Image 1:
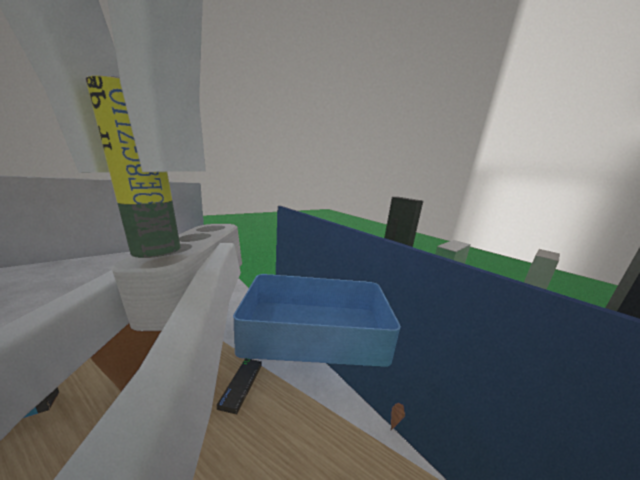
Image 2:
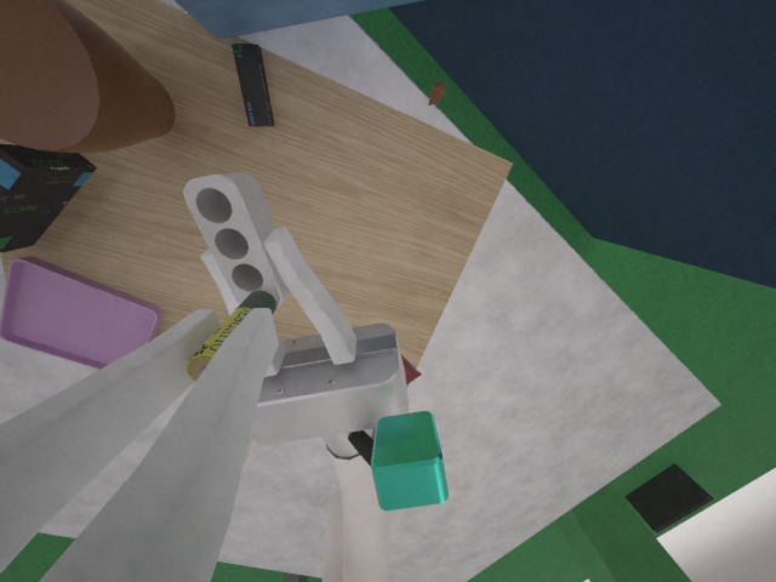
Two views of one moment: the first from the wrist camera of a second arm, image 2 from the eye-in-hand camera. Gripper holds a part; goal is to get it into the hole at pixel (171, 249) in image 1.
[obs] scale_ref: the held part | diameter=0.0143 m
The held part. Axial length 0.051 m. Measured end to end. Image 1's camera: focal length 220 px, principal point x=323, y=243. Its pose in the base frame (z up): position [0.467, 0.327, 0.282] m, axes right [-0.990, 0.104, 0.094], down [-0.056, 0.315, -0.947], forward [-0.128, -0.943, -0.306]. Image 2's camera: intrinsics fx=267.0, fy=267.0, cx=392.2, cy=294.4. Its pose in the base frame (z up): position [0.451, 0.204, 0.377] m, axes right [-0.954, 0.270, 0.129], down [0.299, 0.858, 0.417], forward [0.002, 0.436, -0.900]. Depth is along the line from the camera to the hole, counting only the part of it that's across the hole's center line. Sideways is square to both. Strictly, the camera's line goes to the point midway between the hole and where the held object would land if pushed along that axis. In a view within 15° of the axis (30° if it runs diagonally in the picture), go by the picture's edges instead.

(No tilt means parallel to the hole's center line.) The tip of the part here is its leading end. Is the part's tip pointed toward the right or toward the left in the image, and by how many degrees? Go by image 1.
Toward the left, 2°
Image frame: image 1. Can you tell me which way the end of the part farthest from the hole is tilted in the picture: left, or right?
Right
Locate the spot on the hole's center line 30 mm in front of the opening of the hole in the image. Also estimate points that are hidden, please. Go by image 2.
x=212, y=307
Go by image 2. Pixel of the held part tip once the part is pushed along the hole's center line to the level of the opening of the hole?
x=265, y=299
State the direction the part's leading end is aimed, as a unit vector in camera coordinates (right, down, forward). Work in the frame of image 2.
[-0.08, -0.44, 0.90]
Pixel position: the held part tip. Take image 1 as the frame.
x=157, y=251
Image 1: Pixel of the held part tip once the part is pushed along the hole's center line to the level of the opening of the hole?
x=159, y=261
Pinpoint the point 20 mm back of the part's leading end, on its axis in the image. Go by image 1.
x=144, y=193
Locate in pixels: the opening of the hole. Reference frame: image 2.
x=247, y=278
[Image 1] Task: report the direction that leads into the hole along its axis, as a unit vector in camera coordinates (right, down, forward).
[0.00, 0.95, 0.31]
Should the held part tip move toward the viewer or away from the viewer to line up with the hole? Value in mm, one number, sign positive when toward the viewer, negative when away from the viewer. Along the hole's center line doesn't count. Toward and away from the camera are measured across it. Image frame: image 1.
-13
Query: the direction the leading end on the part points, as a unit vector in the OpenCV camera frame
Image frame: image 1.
[-0.04, 0.95, 0.32]
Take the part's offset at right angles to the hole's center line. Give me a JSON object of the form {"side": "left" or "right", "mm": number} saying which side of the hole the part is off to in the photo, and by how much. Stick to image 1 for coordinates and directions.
{"side": "left", "mm": 5}
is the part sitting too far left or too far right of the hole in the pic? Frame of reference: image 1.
too far left
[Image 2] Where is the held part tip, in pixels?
x=262, y=303
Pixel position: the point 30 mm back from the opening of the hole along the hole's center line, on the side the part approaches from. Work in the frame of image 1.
x=154, y=173
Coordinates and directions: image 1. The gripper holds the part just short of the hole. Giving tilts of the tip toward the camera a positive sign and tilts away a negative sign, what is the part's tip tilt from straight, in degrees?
-2°
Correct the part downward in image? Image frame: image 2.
No
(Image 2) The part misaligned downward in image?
Yes
